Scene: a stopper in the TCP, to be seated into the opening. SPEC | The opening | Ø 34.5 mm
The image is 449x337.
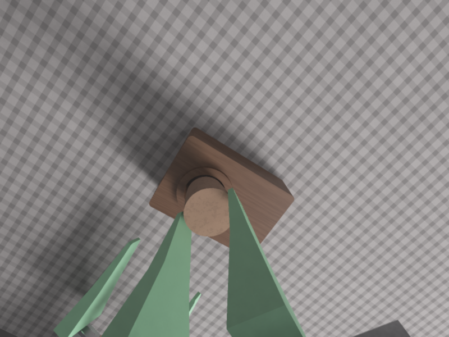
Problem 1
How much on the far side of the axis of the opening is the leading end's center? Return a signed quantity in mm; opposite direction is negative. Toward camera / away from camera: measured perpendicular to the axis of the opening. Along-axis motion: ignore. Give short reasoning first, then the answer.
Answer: Leading end at (205, 194), opening at (205, 194)
Gap along the axis ≈ 2.2 mm
Pushed straight in, it lands at (205, 193)
Its miss has a component of 1.3 px nearer to the camera
Scale that way ≈ 1.12 px/mm
Offset = 1.3 / 1.12 = 1.2 mm
Answer: -1.2
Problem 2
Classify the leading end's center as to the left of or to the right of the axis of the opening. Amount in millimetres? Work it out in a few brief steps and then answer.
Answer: Leading end at (205, 194), opening at (205, 194)
Gap along the axis ≈ 2.2 mm
Pushed straight in, it lands at (205, 193)
Its miss has a component of 0.4 px to the right
Scale that way ≈ 1.23 px/mm
Offset = 0.4 / 1.23 = 0.3 mm
Answer: right, 0.3 mm
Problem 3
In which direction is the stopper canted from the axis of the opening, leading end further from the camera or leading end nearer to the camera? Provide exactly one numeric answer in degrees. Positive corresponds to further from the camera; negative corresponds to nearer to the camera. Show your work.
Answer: If it were straight, the stopper would be seen about 24° from end-on
It's seen about 21° from end-on
Its tail end leans 24 - 21 = 3° nearer to the camera, so its leading end points further from the camera
Answer: 3
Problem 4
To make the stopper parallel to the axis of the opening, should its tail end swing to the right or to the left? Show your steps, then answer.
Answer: Leading end at (205, 194)
30 mm back along its center line: (209, 209)
If it were straight, that would be at (203, 212)
The difference has a component of 5.1 px to the right
At about 1.43 px/mm, that's 5.1 / 1.43 = 3.6 mm
Its tail end leans asin(3.6 / 30) = 7° that way, so its leading end points to the left
Answer: left
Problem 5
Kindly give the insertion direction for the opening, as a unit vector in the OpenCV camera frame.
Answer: [-0.03, -0.32, 0.95]
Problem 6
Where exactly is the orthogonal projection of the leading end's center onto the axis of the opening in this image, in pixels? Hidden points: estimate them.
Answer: (204, 195)
